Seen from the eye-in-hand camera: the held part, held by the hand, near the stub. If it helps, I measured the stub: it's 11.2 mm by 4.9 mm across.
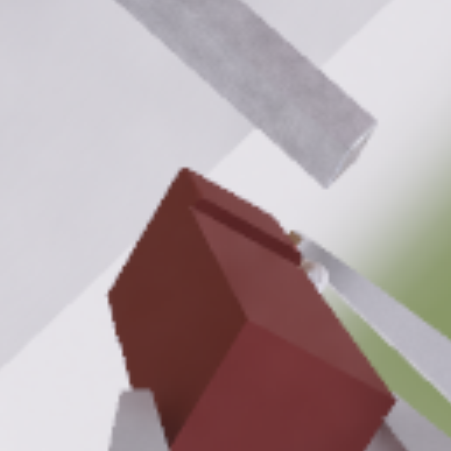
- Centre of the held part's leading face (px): (191, 258)
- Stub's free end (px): (299, 294)
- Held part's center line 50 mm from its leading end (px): (234, 353)
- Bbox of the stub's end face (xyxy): [277, 271, 320, 318]
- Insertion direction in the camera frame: [-0.02, -0.11, 0.99]
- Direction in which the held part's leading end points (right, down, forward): [-0.03, -0.28, 0.96]
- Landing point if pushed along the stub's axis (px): (187, 256)

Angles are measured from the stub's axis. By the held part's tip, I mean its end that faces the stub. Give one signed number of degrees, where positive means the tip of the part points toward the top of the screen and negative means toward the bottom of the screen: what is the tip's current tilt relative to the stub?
10

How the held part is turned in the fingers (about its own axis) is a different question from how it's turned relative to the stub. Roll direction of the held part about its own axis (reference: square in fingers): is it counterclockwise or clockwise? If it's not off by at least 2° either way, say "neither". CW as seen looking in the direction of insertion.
Clockwise

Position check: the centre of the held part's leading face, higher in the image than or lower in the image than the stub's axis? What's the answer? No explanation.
Higher

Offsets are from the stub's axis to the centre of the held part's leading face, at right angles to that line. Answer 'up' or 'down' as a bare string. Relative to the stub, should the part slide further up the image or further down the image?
down

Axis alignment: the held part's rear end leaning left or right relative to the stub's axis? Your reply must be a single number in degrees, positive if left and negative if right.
-1

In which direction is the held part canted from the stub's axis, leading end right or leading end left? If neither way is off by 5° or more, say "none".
none

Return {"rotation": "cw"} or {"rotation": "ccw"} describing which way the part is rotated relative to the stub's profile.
{"rotation": "ccw"}

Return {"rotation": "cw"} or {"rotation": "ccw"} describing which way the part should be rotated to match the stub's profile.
{"rotation": "cw"}
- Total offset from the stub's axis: 17.7 mm
